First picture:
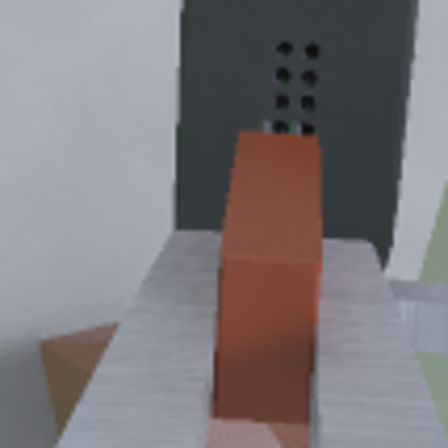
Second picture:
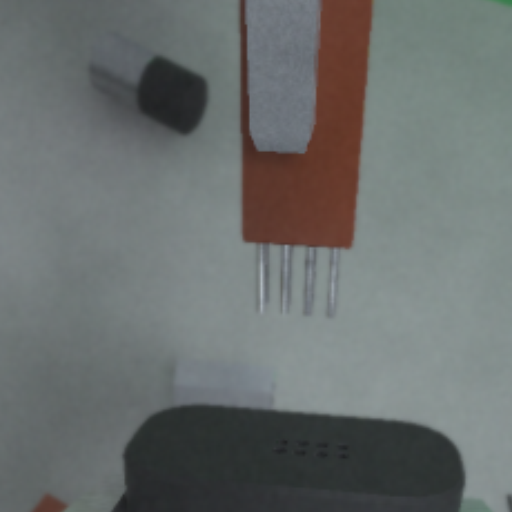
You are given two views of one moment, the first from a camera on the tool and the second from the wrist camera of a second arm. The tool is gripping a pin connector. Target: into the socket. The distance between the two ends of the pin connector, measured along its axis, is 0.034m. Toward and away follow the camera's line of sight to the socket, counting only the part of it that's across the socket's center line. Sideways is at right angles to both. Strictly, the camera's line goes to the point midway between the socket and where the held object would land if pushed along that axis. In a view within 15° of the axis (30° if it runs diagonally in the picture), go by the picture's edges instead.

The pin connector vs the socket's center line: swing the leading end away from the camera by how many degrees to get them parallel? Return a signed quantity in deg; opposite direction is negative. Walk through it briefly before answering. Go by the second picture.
If it were straight, the pin connector would be seen about 74° from end-on
It's seen about 68° from end-on
Its rear end leans 74 - 68 = 6° nearer to the camera, so its leading end points further from the camera
Answer: -6
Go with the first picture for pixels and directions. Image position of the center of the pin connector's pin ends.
(276, 170)
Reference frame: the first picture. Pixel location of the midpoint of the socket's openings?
(295, 90)
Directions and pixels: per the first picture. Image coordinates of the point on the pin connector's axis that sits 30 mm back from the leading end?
(266, 318)
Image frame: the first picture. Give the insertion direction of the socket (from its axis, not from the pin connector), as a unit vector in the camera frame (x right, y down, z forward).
[0.13, -0.37, 0.92]
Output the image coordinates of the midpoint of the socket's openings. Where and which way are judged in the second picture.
(311, 448)
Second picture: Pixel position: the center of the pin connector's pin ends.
(297, 309)
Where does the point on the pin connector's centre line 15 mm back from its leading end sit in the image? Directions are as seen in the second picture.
(302, 161)
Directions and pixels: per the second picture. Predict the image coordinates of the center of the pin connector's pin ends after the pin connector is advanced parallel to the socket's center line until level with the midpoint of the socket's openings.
(290, 448)
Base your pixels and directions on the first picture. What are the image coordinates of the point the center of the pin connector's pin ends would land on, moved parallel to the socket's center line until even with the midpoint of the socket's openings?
(299, 117)
